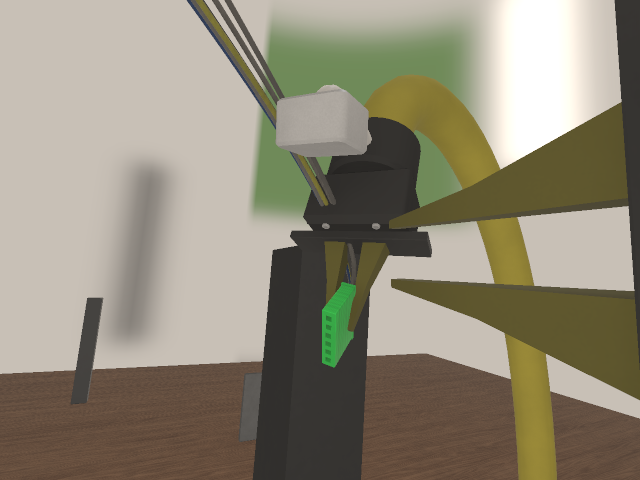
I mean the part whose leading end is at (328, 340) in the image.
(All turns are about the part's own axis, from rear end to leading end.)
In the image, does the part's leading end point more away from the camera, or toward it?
Toward
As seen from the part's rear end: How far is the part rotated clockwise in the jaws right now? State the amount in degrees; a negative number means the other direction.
-10
